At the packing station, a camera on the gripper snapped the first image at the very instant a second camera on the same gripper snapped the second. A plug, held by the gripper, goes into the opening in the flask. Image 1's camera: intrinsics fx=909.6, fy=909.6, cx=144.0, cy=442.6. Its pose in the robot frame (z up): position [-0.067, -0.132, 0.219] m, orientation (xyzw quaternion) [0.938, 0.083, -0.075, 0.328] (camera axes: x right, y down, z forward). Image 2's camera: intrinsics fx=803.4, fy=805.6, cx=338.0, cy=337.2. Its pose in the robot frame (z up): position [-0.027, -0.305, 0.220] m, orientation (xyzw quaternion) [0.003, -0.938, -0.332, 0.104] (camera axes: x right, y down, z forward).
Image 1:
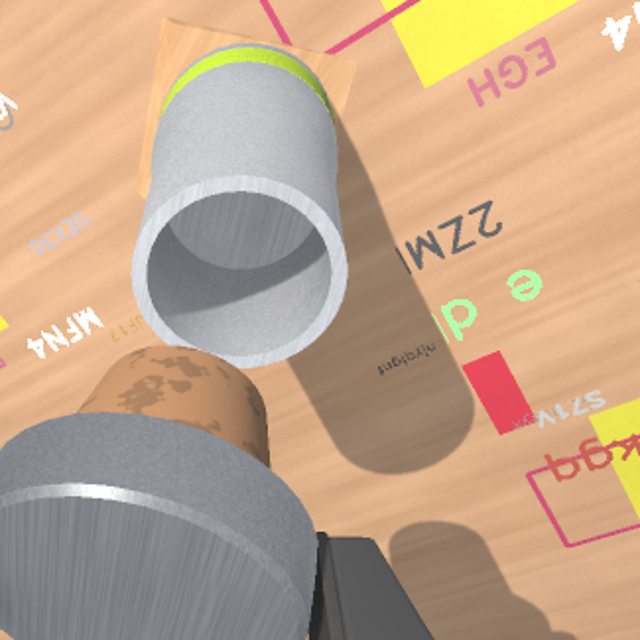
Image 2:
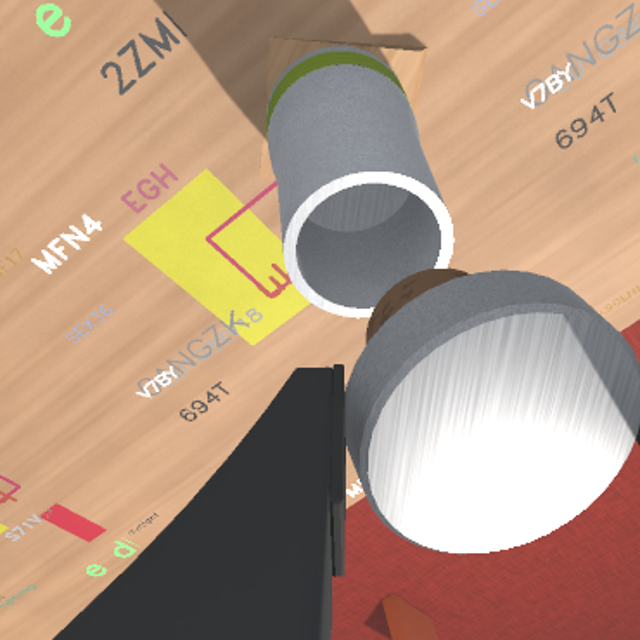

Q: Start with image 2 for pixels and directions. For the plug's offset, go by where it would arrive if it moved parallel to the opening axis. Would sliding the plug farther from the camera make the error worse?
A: No
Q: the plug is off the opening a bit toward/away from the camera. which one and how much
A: toward, 1.8 mm
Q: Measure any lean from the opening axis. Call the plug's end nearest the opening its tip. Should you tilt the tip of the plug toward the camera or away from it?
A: toward
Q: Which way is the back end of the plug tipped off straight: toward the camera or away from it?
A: The back end is tipped toward the camera.
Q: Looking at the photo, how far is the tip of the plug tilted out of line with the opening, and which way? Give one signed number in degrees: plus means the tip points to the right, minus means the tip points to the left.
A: -9°
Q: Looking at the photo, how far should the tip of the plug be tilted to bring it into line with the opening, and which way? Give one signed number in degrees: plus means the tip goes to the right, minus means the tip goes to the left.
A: 9°
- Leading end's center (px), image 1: (182, 409)
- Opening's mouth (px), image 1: (237, 278)
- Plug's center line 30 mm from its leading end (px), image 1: (135, 571)
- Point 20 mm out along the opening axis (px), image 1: (234, 339)
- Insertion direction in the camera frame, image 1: [0.10, -0.62, 0.78]
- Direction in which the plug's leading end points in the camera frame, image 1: [0.23, -0.72, 0.65]
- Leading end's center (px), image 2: (432, 330)
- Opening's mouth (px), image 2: (369, 249)
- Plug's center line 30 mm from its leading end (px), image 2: (493, 421)
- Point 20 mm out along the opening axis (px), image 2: (382, 302)
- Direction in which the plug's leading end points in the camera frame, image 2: [-0.22, -0.48, 0.85]
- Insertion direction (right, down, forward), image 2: [-0.10, -0.62, 0.78]
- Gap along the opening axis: 35.0 mm
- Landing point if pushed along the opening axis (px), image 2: (401, 232)
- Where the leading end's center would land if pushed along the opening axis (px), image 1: (196, 294)
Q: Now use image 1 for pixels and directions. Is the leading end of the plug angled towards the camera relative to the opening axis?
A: Yes
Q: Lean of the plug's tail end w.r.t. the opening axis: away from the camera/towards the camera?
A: Away
